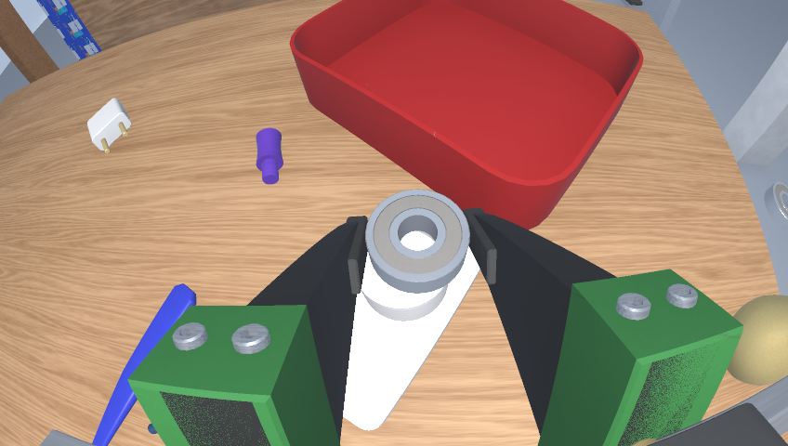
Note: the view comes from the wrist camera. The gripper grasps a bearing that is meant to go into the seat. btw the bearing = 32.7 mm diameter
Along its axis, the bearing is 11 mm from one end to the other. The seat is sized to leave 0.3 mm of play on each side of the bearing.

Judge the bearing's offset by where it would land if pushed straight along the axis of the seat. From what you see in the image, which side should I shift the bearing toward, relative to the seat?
The left
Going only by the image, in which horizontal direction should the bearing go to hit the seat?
Leftward
